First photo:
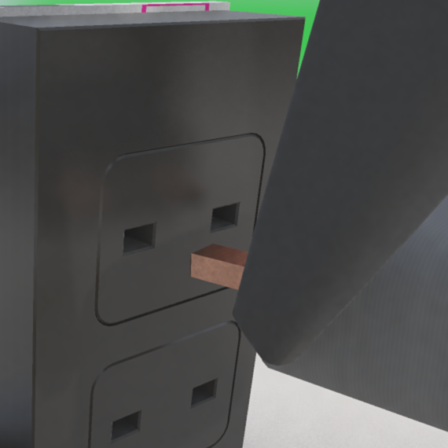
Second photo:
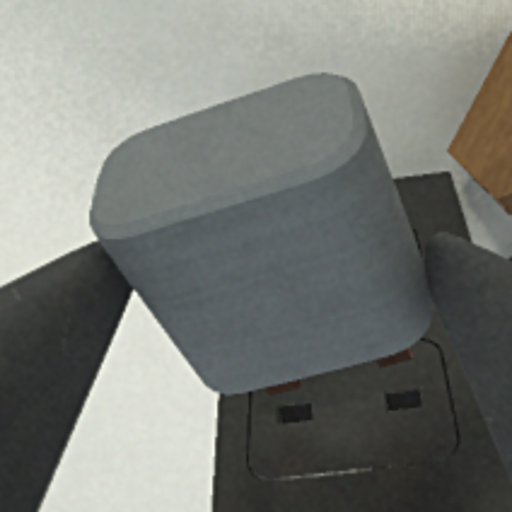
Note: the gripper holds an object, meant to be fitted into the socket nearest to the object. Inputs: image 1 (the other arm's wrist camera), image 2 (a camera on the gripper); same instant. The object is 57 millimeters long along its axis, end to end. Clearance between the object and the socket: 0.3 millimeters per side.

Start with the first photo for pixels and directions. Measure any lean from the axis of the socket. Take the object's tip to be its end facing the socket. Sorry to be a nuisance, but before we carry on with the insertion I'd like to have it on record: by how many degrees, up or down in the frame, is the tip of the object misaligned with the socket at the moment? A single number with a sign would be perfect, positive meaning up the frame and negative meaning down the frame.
-10°
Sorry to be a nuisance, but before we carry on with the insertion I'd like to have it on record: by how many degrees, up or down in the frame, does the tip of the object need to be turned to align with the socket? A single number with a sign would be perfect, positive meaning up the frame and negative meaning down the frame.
+10°
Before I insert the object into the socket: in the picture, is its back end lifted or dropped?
Lifted
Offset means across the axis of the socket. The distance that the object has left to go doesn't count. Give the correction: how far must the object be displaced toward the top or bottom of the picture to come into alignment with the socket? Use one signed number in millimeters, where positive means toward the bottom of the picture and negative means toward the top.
+1 mm
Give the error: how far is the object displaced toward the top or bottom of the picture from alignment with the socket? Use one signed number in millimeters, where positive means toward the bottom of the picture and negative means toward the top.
-1 mm
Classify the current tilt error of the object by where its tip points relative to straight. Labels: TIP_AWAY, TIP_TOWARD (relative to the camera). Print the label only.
TIP_TOWARD
